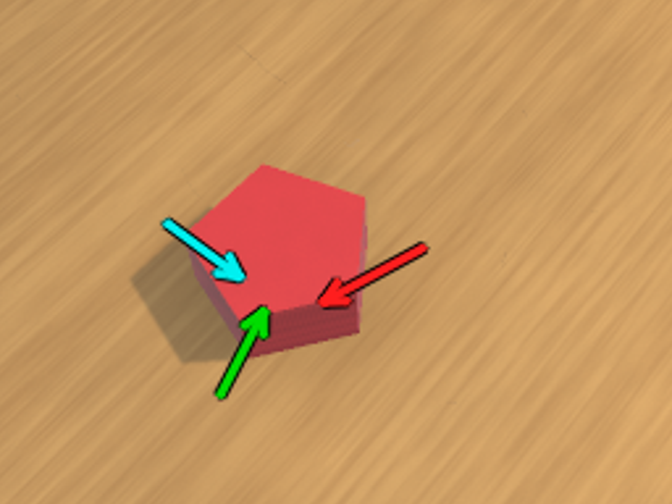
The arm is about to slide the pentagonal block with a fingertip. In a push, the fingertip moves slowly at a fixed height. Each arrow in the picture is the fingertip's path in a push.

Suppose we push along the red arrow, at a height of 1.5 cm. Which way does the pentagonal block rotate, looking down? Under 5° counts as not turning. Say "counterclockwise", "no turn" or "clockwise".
clockwise
